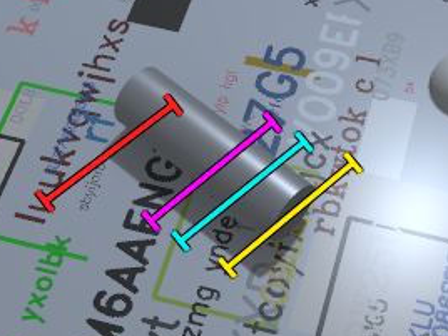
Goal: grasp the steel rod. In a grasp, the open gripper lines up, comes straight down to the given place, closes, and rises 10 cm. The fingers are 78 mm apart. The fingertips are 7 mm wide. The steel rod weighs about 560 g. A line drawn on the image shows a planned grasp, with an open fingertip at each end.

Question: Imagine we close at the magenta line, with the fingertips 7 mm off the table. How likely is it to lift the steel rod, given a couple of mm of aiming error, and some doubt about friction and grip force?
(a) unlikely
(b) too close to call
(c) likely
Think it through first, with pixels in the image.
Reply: Open fingertips: (150, 221) and (272, 122)
Way in: clear.
The fingers overlap it by 23 mm from their tips.
Width at the pads: 30 mm
Once gripped, the pads press on it head-on.
Weight: about 560 g
Center of mass: (212, 152), 3 mm horizontally from the middle of where it's gripped
The pads can hold that.
Answer: c
